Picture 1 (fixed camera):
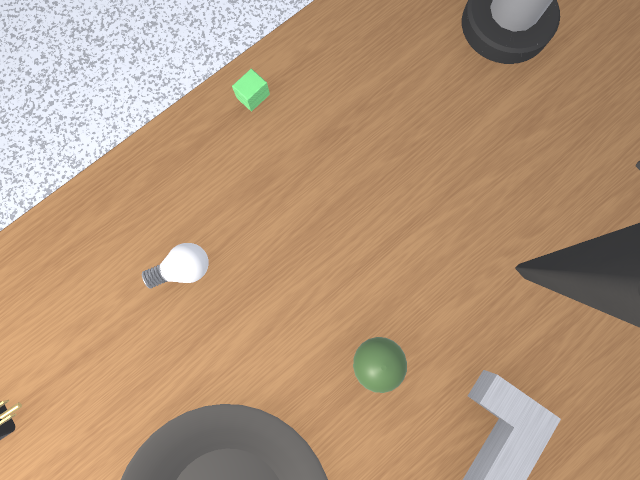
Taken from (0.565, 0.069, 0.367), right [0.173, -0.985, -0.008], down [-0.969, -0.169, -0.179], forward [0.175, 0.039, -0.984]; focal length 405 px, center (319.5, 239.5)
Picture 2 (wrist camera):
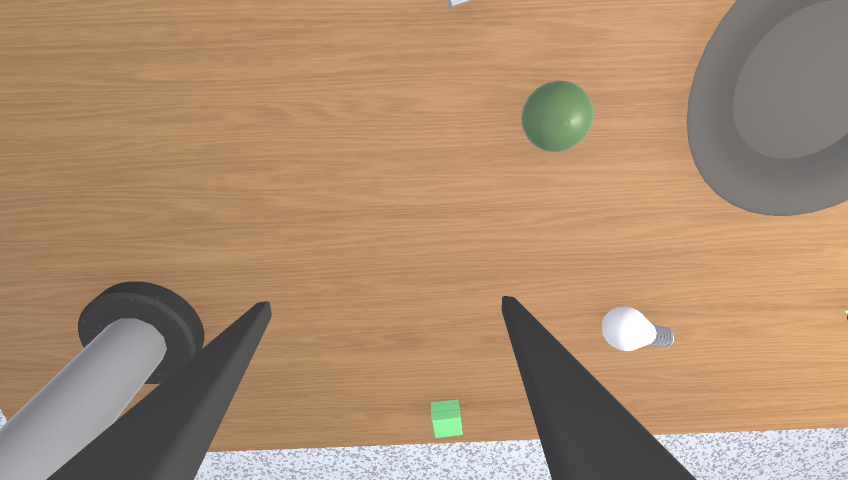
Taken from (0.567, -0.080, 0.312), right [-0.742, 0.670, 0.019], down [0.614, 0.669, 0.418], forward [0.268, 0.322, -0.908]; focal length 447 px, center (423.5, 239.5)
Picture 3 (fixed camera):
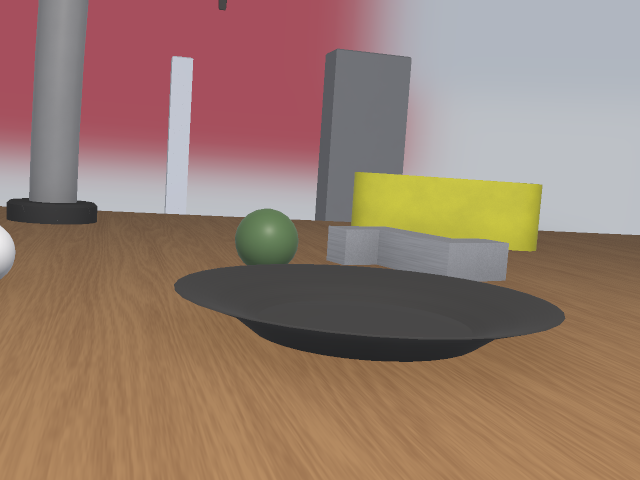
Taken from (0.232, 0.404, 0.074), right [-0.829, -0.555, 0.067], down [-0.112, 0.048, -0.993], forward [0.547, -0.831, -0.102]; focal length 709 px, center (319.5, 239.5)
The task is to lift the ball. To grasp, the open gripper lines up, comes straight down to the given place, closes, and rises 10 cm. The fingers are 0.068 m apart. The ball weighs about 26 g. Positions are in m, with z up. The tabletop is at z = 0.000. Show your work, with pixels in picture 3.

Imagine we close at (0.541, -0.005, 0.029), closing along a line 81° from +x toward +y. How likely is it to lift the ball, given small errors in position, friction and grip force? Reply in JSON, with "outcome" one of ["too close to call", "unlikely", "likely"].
Open fingertips: (240, 228) and (308, 226)
Their height above the table: 0.029 m
Way in: a finger hits the ball at (242, 219).
Answer: {"outcome": "unlikely"}
